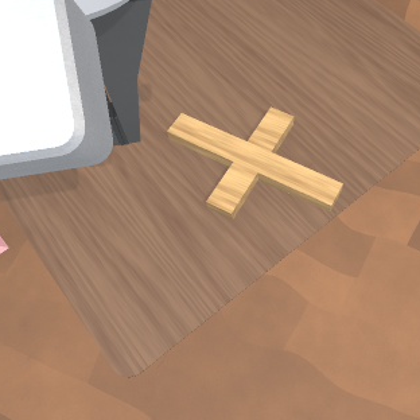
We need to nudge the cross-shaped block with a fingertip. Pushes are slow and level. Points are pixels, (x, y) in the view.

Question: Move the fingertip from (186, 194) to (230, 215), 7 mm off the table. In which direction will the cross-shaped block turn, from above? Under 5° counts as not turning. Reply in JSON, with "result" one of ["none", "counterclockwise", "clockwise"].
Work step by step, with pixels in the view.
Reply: In the view, it goes mostly right.
The center of mass is at (252, 160).
The push's line passes below the center of mass.
Pushing right, below the center of mass, turns it counterclockwise.
Answer: {"result": "counterclockwise"}
